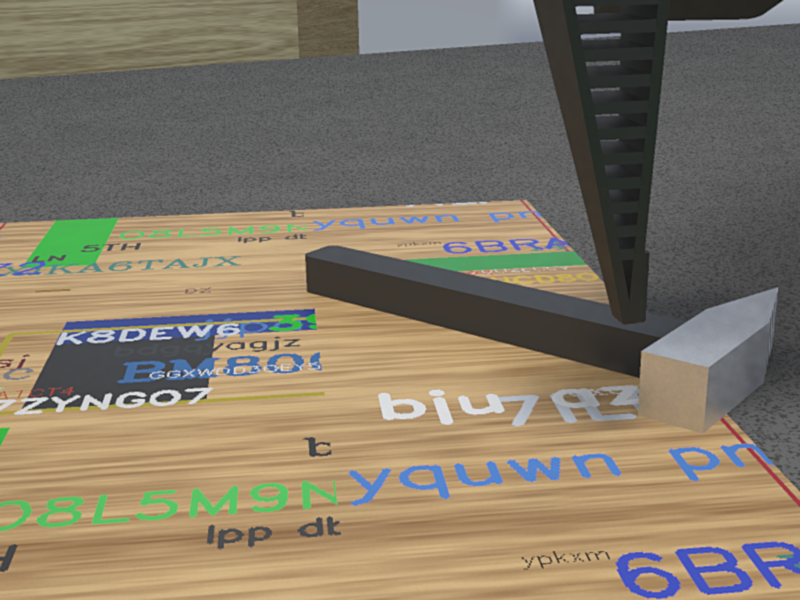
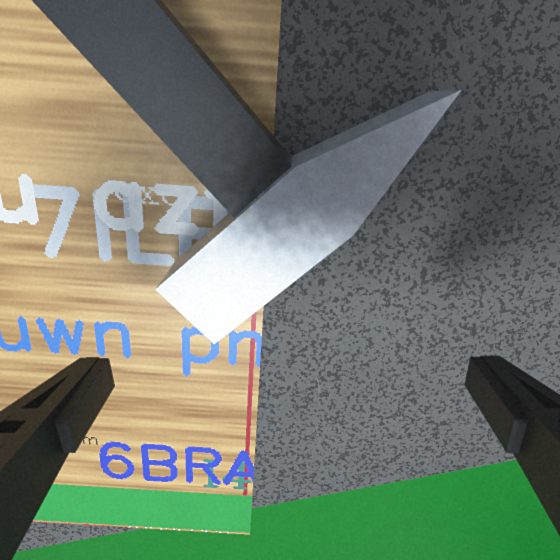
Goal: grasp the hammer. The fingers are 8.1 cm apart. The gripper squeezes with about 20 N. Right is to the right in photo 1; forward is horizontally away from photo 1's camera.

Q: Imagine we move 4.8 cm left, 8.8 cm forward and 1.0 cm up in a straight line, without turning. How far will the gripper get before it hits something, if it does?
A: All the way
